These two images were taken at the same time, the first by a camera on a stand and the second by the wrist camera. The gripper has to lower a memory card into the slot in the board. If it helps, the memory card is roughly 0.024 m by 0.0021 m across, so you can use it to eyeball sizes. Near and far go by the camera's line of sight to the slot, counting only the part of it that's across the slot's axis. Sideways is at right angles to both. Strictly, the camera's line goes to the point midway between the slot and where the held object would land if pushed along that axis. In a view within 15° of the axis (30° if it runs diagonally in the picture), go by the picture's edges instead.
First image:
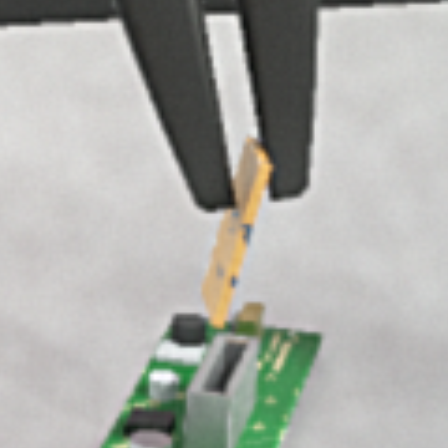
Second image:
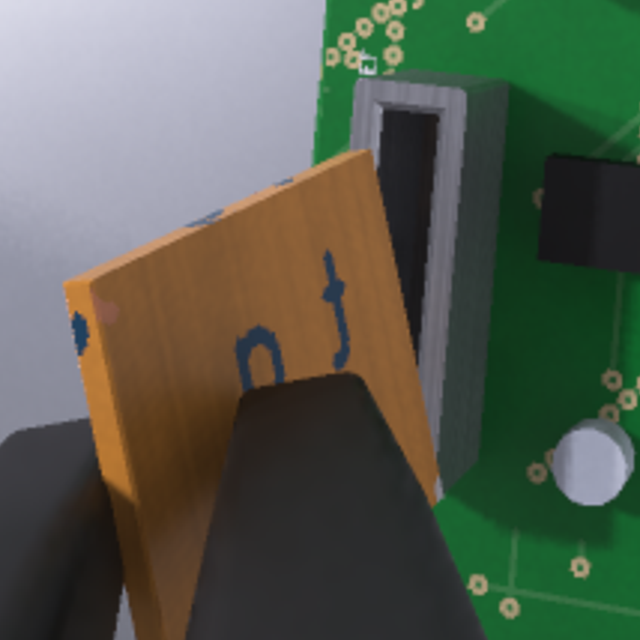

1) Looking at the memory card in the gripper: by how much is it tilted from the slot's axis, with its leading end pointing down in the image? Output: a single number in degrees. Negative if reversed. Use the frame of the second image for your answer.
-1

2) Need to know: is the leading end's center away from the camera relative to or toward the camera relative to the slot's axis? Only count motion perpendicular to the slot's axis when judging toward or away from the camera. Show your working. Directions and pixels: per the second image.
The second image: leading end at (395, 322), slot at (393, 291)
The first image: leading end at (211, 309), slot at (224, 364)
Let g be the gap along the axis, d the offset away from the second image's camera, and s the offset downward in the second image
s ≈ 2.0 mm
In the second image it looks 0.9 mm out along the axis: 0.32 g + 0.95 d - 0.02 s = 0.9
In the first image it looks 10.2 mm out along the axis: 0.92 g + 0.17 d + 0.35 s = 10.2
Solving: g = 10.8 mm, d = -2.7 mm
Final answer: toward

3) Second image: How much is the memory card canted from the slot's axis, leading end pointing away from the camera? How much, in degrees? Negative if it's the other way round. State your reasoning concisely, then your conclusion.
If it were straight, the memory card would be seen about 19° from end-on
It's seen about 33° from end-on
Its back end leans 33 - 19 = 14° away from the camera, so its leading end points toward the camera
Final answer: -14

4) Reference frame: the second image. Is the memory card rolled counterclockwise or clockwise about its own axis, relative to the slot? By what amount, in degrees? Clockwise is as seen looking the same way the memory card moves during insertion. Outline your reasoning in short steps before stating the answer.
Across its leading end, its midline runs from (359, 149) to (431, 496)
Matched to the slot, that would run from (400, 150) to (391, 492)
So it's rolled about 15° counterclockwise
Final answer: 15° counterclockwise

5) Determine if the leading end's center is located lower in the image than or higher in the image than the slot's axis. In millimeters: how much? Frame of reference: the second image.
2.0 mm lower

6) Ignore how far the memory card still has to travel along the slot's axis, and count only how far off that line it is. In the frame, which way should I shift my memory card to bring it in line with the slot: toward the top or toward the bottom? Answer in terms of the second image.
top
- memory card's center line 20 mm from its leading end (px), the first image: (240, 210)
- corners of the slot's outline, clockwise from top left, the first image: (225, 338), (247, 341), (223, 392), (200, 389)
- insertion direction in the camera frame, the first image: [-0.05, 0.93, 0.36]
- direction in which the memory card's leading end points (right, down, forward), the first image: [-0.27, 0.93, 0.24]
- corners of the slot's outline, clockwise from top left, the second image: (380, 108), (437, 115), (406, 476), (349, 467)
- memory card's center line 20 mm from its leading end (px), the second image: (238, 423)
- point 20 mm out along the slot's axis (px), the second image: (306, 339)
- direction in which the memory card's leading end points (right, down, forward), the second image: [0.45, -0.08, 0.89]
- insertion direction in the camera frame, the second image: [0.26, 0.07, 0.96]
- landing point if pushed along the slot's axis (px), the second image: (436, 297)
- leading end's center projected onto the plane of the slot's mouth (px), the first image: (207, 362)

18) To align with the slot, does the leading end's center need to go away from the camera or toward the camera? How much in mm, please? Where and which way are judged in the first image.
0.6 mm toward

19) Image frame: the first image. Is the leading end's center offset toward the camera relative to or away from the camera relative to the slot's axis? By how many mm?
0.6 mm away
